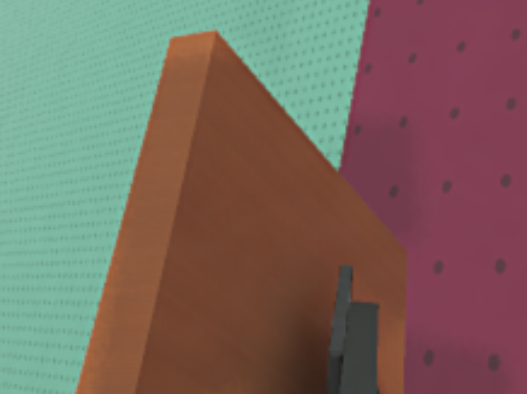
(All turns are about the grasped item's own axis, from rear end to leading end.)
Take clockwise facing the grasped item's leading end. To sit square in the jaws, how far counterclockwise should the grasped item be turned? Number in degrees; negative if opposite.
23
